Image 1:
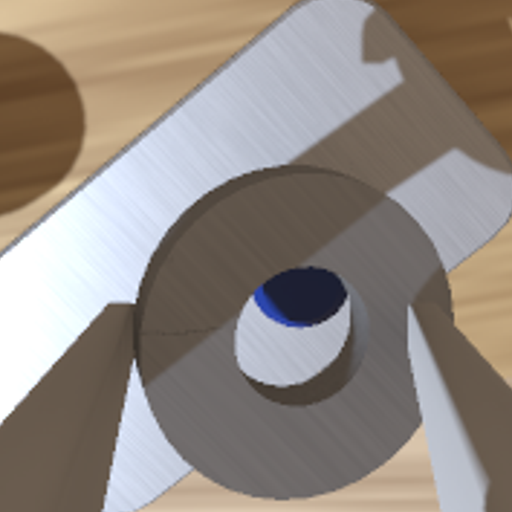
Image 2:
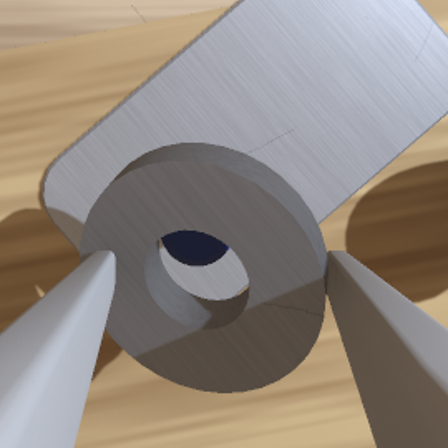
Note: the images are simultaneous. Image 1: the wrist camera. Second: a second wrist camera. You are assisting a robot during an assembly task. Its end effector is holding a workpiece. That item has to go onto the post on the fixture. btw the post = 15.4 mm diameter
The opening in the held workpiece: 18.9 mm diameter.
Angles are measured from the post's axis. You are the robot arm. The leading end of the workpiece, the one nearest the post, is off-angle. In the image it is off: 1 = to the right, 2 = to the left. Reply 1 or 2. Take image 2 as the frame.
1

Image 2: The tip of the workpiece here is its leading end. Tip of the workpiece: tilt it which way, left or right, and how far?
15° to the left

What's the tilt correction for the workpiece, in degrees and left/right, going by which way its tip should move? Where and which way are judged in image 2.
15° left

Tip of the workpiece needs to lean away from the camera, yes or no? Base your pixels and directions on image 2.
Yes

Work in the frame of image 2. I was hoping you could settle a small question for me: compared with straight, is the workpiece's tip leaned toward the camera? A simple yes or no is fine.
Yes

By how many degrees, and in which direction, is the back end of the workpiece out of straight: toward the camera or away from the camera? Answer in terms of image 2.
11°, away from the camera

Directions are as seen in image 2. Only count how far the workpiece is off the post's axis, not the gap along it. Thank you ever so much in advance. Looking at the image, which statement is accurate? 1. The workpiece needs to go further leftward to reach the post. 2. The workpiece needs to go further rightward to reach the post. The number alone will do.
1

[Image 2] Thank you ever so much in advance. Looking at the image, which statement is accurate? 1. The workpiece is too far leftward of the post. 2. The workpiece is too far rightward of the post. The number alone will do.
2

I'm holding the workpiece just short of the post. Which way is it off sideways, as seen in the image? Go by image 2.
Right.
